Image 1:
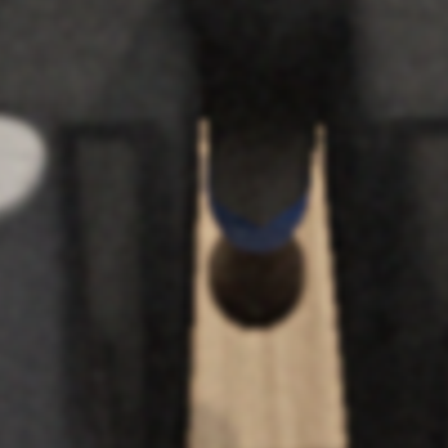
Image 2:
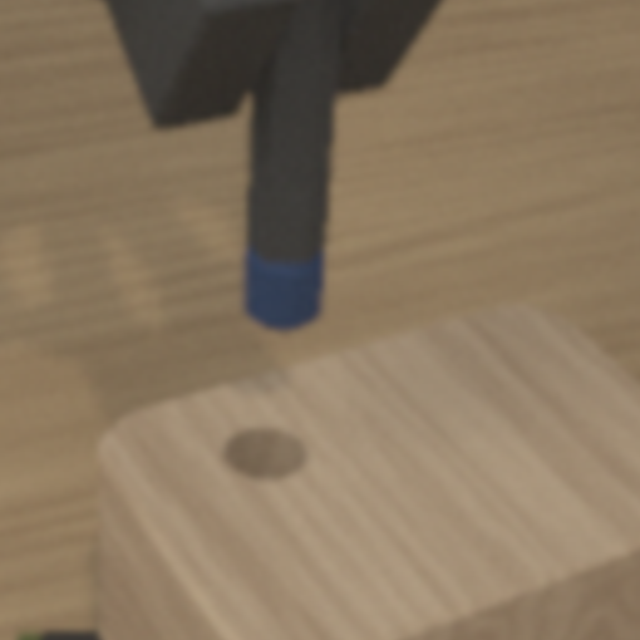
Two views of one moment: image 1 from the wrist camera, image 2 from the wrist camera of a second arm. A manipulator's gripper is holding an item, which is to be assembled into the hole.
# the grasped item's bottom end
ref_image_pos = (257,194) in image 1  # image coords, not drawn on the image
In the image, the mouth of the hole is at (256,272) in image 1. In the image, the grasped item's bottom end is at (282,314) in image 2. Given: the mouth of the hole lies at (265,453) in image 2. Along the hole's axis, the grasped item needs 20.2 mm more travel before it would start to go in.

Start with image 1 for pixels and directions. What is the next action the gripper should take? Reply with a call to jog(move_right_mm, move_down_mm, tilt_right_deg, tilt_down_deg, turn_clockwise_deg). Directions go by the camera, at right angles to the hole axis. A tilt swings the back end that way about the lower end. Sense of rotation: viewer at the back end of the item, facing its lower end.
jog(0.1, 2.1, 0, 0, 0)
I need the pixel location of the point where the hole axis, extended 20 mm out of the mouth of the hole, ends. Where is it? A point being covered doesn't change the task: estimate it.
(258,223)
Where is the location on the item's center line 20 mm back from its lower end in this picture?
(260,120)
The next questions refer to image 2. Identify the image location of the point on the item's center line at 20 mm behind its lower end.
(291,146)
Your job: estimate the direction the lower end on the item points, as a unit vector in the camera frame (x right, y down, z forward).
[0.00, 0.81, 0.58]
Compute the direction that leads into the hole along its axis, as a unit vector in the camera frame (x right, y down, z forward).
[0.00, 0.81, 0.58]
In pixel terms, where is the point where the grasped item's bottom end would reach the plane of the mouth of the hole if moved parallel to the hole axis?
(273,463)
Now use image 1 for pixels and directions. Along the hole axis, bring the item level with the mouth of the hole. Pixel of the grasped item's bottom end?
(256,246)
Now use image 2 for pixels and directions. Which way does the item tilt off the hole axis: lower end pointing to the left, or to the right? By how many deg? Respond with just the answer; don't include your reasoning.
0 deg
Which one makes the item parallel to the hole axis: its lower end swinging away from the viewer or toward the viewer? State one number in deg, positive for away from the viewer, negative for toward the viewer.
0
